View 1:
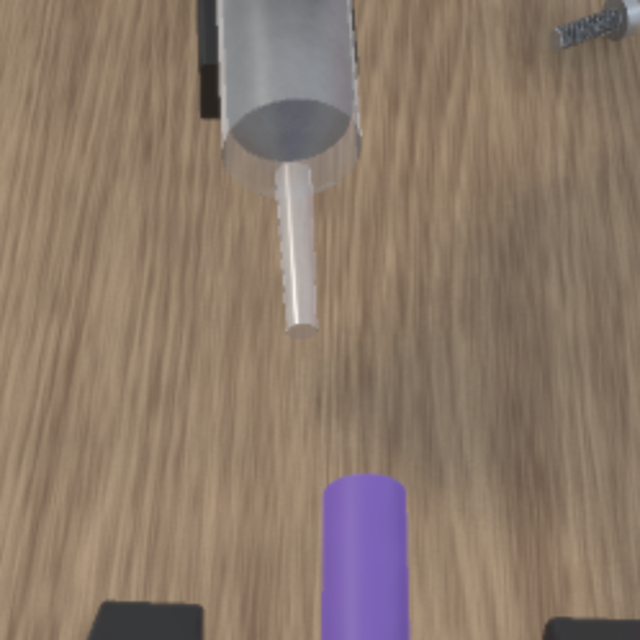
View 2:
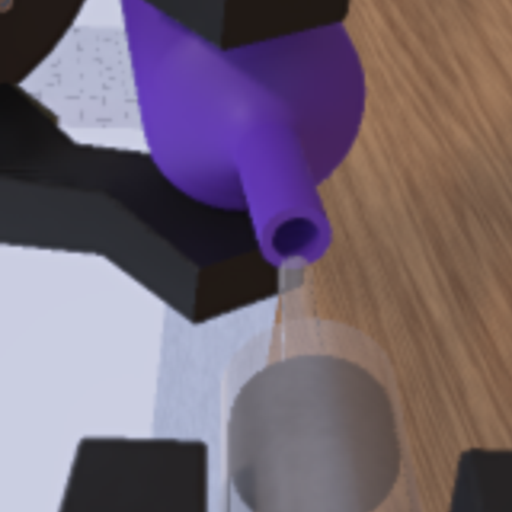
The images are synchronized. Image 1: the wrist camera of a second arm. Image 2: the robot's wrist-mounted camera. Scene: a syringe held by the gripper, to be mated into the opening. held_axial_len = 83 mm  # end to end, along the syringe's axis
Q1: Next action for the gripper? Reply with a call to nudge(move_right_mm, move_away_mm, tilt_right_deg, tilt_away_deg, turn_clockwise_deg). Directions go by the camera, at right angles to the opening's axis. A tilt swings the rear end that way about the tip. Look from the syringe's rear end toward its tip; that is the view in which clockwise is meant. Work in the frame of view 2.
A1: nudge(1.1, 8.0, 6, 7, 0)
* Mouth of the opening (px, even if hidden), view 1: (364, 495)
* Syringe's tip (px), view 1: (302, 331)
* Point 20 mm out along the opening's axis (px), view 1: (363, 338)
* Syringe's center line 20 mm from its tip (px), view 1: (292, 171)
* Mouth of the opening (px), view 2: (295, 238)
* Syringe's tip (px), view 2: (295, 270)
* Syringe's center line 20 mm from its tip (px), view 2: (306, 377)
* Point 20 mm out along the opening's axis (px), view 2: (328, 340)
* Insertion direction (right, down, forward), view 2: [-0.07, -0.66, 0.75]
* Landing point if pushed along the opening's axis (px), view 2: (269, 185)
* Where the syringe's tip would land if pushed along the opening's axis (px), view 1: (298, 472)
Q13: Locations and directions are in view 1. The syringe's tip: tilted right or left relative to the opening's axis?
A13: Right
